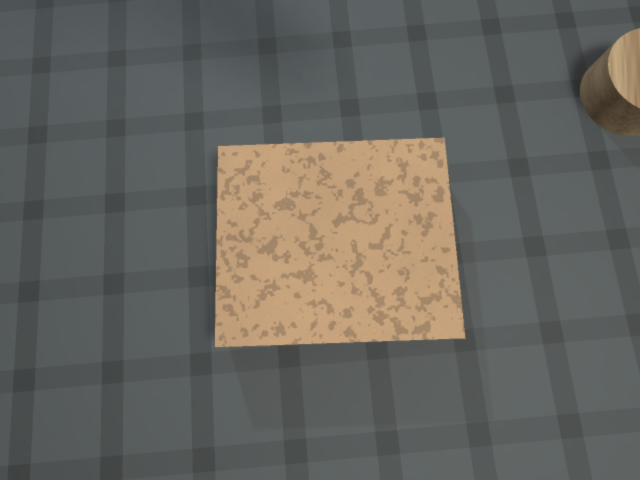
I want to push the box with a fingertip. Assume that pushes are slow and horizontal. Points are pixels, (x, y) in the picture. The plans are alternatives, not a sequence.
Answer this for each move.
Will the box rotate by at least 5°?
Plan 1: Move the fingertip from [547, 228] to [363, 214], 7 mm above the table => Yes.
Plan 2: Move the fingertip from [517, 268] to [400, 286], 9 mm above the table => Yes.
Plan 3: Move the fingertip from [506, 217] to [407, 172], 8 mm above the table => Yes.
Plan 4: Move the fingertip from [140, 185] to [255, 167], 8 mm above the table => Yes.
